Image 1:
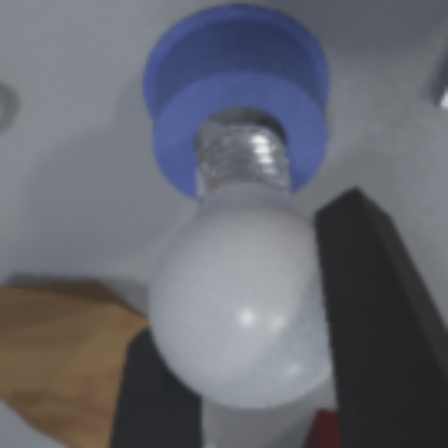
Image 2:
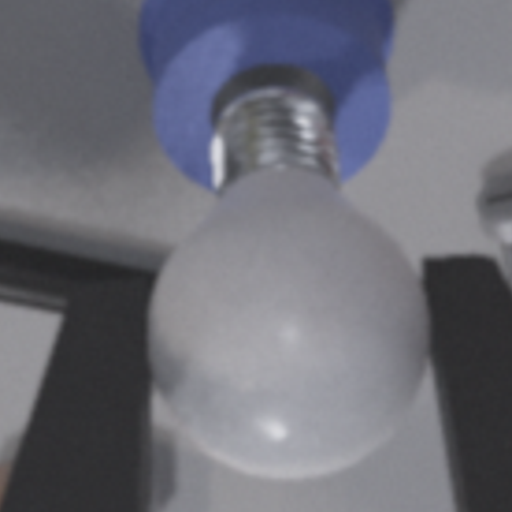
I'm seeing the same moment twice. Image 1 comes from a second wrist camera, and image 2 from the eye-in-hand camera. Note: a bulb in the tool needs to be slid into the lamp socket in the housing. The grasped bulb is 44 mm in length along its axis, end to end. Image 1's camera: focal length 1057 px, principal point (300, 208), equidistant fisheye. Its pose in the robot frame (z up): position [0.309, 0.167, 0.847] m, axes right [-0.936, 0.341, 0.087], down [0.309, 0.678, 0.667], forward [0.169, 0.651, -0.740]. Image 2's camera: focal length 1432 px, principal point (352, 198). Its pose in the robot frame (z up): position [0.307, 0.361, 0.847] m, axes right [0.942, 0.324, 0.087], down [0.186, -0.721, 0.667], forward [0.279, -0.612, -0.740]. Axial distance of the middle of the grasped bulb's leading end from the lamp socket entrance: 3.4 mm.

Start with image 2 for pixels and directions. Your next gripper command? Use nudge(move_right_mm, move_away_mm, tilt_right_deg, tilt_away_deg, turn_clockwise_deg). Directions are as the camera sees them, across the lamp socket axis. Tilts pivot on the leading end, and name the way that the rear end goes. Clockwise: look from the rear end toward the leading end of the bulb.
nudge(0.0, -0.1, 0, 0, 0)
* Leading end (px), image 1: (241, 157)
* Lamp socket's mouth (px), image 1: (240, 143)
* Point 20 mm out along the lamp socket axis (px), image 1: (247, 231)
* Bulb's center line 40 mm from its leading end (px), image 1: (256, 358)
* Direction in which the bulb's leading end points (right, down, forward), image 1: [-0.09, -0.67, 0.74]
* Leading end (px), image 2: (274, 133)
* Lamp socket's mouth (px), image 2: (273, 114)
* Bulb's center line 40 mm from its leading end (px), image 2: (295, 408)
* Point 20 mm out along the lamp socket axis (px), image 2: (282, 234)
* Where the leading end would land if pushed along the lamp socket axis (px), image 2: (273, 114)
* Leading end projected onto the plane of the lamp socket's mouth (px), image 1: (240, 143)
